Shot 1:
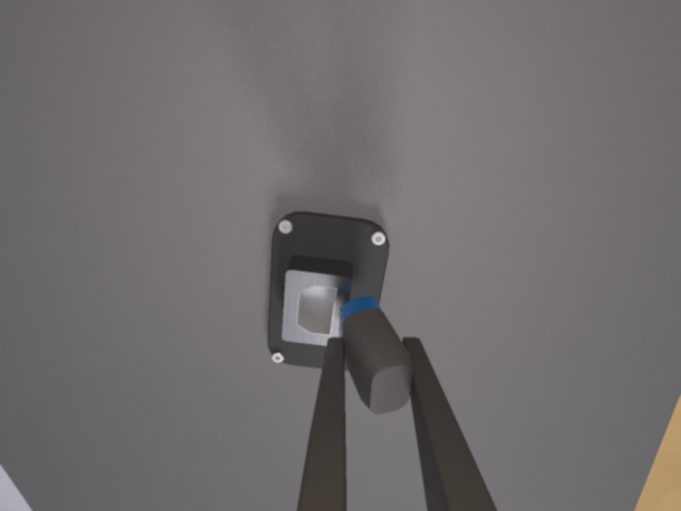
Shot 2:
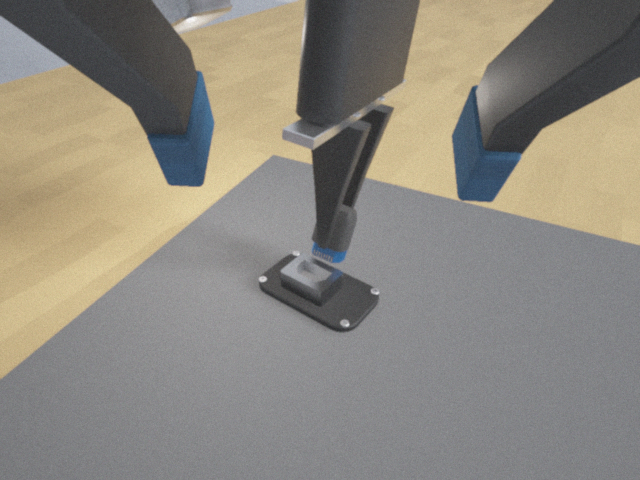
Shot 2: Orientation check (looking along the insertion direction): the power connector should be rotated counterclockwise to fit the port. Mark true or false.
False

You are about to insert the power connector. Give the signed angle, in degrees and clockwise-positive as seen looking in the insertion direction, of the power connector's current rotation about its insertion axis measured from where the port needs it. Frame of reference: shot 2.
-7°

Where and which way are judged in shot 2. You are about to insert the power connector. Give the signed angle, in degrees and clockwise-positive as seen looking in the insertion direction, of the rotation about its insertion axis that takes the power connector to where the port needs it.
+7°

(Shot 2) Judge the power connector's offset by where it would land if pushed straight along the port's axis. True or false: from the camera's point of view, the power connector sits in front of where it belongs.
False

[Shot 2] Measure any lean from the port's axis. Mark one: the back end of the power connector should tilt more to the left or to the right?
left

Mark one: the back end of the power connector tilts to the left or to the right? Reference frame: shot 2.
right

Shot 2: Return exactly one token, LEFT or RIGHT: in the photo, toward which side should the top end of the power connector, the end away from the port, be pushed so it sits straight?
LEFT

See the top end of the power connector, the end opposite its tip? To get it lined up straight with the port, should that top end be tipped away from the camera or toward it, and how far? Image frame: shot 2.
Toward the camera, 16 degrees.

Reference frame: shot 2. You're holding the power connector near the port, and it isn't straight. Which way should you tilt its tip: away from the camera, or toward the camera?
away

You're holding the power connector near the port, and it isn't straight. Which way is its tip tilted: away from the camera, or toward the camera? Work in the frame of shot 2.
toward

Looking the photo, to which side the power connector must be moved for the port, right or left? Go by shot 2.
Left
